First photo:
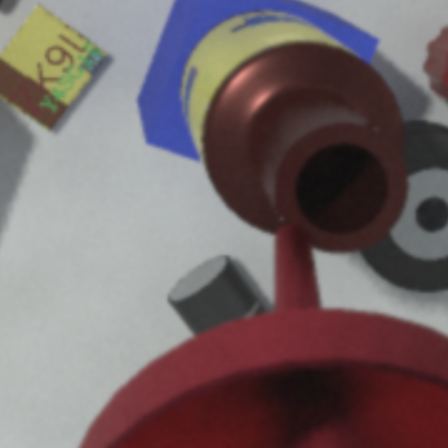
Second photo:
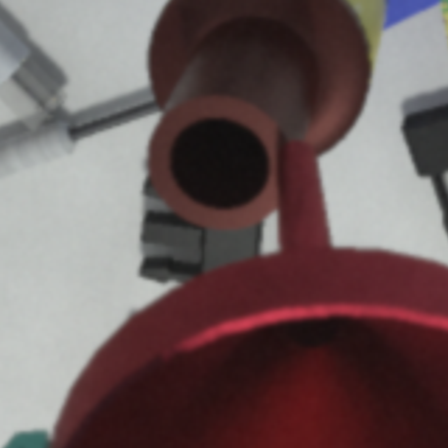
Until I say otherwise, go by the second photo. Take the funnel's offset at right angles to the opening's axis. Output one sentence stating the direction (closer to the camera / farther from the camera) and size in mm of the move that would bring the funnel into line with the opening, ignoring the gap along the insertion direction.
Move it 5.1 mm farther from the camera.
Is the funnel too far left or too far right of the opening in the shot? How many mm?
Right, 10.0 mm
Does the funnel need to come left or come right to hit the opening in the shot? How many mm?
Left, 10.0 mm
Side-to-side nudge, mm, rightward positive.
-10.0 mm
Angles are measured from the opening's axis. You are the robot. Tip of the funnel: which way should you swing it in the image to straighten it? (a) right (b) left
a
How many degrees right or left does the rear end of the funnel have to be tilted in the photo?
8° left.
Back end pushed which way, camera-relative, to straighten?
Away from the camera.
